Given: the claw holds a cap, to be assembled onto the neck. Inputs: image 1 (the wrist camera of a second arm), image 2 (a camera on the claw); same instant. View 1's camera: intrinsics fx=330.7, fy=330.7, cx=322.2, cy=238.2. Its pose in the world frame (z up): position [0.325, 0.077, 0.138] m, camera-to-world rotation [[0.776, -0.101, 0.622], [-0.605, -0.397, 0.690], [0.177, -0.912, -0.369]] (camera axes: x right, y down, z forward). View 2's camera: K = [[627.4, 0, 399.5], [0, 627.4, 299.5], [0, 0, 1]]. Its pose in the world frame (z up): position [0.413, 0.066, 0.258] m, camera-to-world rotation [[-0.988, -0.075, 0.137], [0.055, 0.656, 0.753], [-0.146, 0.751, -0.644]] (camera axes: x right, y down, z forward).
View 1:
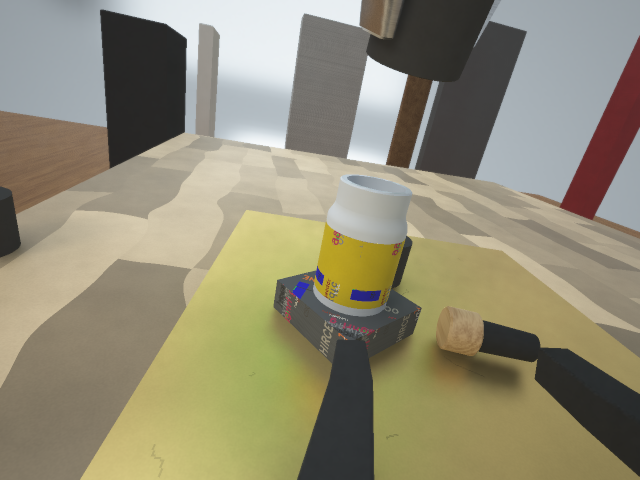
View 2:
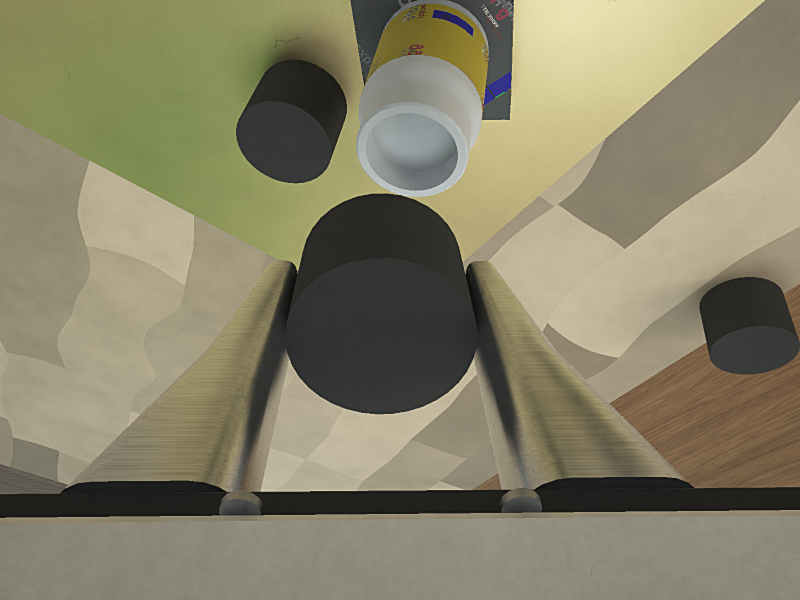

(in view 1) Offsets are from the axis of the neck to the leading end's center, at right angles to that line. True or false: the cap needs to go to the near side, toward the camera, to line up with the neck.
False

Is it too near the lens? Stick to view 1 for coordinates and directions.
Yes

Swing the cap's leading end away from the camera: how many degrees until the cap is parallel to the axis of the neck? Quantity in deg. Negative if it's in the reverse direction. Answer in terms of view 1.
-18.9

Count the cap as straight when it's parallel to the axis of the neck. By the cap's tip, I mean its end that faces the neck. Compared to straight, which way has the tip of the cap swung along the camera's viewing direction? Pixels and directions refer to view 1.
Away from the camera

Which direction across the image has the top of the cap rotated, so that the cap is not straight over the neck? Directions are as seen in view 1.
Right

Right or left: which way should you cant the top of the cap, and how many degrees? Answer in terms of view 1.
Left, 5.8 degrees
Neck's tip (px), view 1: (376, 183)
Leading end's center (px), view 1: (412, 63)
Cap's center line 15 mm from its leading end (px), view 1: (428, 18)
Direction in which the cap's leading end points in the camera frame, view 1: [-0.20, 0.73, 0.66]
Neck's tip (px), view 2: (411, 154)
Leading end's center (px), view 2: (381, 267)
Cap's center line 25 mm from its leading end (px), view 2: (381, 328)
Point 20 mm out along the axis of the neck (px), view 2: (401, 199)
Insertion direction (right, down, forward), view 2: [0.15, -0.75, 0.64]
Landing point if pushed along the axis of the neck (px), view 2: (409, 144)
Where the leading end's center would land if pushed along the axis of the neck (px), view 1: (381, 185)

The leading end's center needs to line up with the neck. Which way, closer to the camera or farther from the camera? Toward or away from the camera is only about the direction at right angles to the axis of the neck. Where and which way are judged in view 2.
Farther

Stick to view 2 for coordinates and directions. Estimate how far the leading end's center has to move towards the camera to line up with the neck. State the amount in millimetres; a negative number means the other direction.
-3.0
